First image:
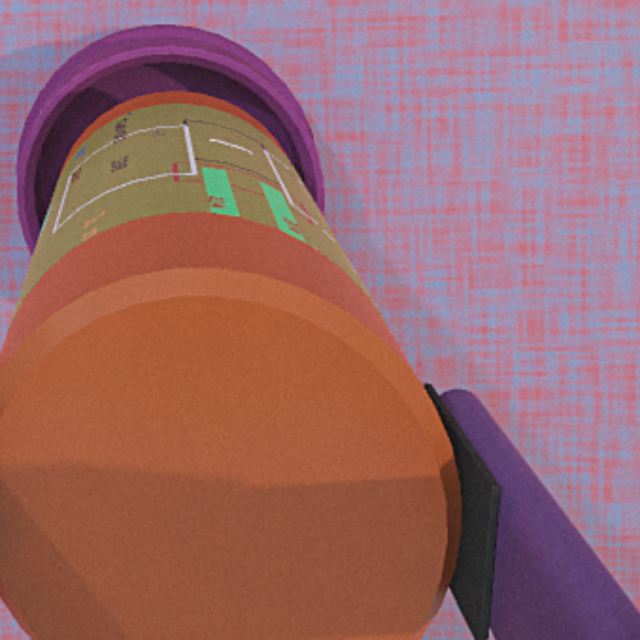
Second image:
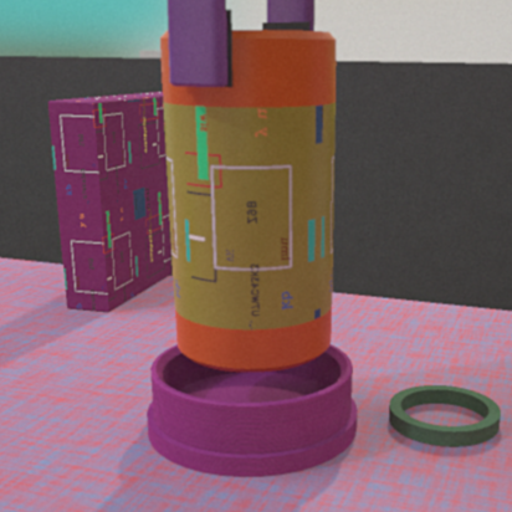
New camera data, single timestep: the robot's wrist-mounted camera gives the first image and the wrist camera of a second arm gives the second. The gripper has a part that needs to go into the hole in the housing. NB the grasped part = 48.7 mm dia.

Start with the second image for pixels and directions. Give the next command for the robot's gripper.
It's lined up and straight, so slide it straight in.
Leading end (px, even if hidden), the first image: [176, 207]
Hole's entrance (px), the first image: [168, 197]
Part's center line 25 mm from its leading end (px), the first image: [181, 254]
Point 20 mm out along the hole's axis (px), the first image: [172, 231]
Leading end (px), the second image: [254, 344]
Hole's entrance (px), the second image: [252, 363]
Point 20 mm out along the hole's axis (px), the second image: [251, 303]
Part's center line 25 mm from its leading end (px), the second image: [253, 268]
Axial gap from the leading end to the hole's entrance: 5.8 mm
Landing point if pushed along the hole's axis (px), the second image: [254, 361]
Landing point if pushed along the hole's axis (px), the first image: [175, 198]
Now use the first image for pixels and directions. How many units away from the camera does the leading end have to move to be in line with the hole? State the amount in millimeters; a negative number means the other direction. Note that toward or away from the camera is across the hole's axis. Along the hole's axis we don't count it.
-0.4
